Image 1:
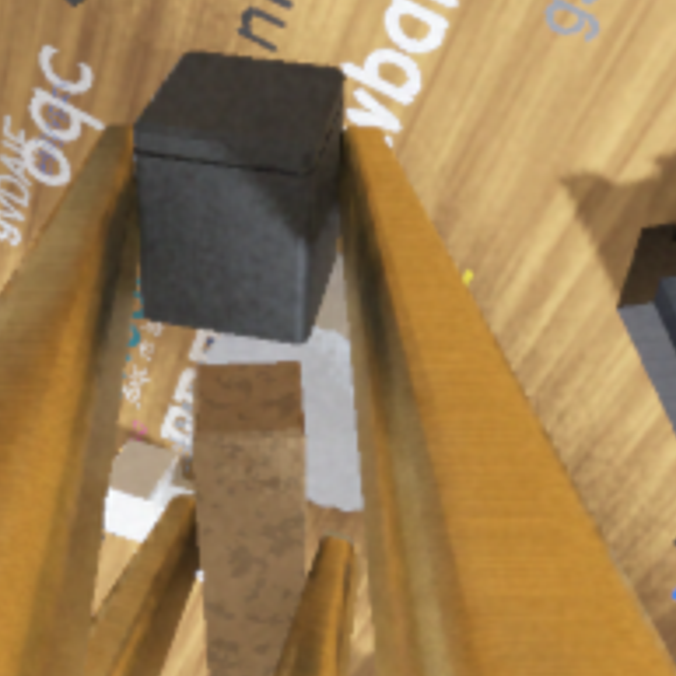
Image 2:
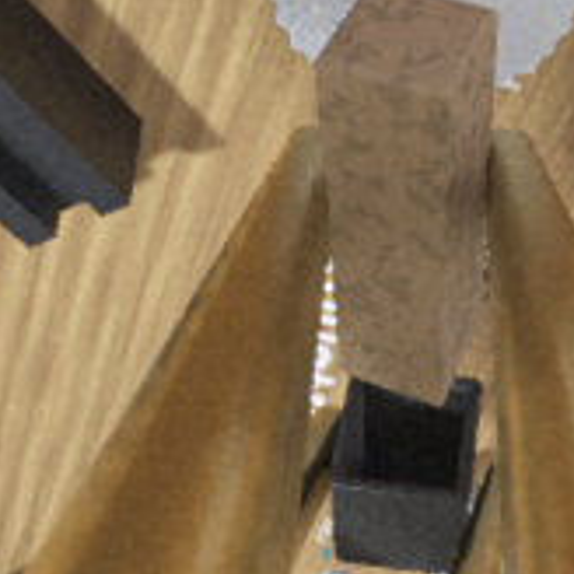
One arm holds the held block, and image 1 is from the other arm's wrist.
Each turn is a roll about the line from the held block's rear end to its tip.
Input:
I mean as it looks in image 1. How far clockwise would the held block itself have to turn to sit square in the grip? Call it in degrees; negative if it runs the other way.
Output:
22
